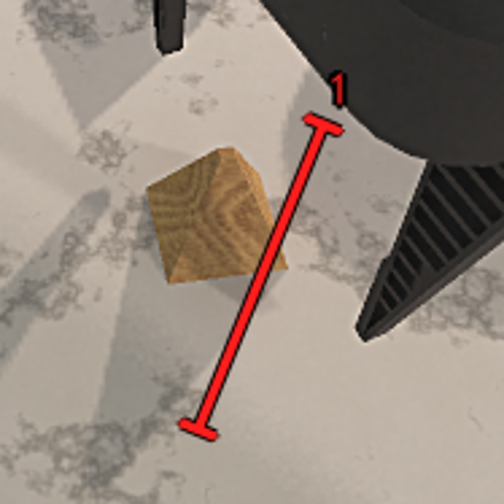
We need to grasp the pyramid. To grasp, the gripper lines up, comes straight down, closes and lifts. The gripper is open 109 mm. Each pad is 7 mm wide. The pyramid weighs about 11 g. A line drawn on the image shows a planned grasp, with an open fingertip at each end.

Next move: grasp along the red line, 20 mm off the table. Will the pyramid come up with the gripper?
No.
